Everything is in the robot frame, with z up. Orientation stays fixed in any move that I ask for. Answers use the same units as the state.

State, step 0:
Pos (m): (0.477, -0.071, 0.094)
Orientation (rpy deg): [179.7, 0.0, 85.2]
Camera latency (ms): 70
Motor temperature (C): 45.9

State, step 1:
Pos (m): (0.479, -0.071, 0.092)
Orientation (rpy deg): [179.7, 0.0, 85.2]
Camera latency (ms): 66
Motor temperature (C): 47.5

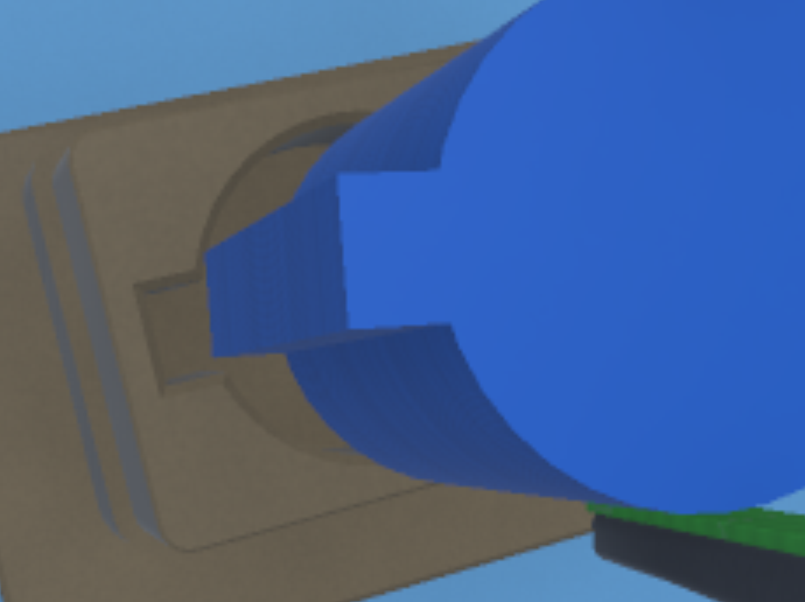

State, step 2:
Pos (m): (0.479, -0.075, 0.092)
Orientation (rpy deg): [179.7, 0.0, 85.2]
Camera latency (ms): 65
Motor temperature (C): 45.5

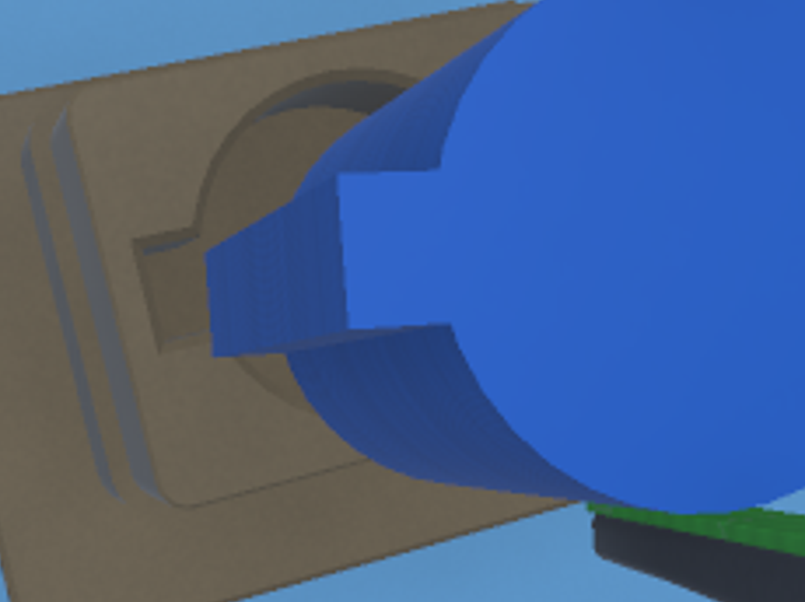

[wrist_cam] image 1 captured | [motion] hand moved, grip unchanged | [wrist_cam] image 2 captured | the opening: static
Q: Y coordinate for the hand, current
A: -0.075
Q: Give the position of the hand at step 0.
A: (0.477, -0.071, 0.094)
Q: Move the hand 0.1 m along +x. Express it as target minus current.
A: (0.100, 0.000, 0.000)
